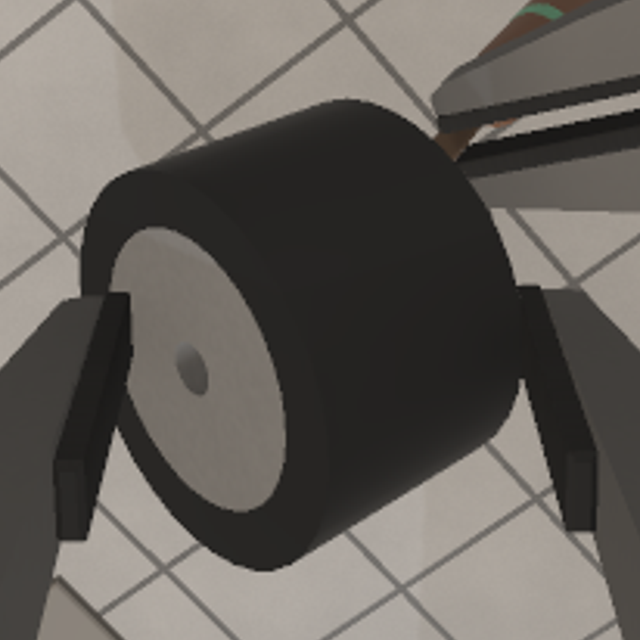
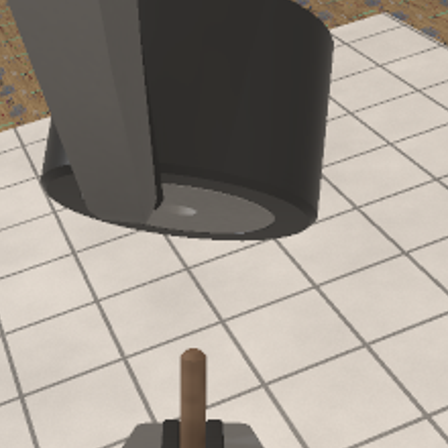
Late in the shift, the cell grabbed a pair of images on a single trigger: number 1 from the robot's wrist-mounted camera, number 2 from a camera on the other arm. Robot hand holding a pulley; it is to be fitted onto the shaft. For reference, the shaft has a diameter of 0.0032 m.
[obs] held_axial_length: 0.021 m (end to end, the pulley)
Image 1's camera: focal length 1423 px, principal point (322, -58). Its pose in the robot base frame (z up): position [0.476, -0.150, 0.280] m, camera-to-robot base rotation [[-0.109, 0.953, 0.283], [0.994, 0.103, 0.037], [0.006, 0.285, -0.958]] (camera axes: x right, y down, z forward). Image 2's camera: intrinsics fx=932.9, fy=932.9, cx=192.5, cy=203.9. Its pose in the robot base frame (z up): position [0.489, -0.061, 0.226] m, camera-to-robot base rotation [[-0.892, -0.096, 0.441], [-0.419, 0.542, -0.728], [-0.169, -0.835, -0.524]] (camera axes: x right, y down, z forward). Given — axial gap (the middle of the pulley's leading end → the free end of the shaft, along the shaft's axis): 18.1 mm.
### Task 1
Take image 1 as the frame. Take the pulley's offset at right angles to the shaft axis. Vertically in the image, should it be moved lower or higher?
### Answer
Higher
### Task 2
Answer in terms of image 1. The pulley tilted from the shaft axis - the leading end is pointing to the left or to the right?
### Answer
right
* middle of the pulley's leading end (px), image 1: (390, 274)
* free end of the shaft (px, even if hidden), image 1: (416, 181)
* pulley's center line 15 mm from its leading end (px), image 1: (254, 338)
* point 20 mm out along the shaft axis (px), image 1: (341, 269)
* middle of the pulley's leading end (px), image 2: (177, 209)
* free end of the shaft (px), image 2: (193, 350)
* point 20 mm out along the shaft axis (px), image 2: (194, 188)
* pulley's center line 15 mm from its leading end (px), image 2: (194, 86)
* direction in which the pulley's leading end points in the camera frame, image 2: [-0.12, 0.96, -0.24]
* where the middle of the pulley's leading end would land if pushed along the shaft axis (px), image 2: (177, 360)
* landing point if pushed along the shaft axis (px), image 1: (452, 193)
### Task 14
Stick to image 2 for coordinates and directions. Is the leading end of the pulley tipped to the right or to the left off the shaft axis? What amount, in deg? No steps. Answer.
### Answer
7 degrees left
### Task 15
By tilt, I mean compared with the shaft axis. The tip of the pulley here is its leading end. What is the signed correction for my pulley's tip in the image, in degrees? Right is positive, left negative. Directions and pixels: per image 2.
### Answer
7°
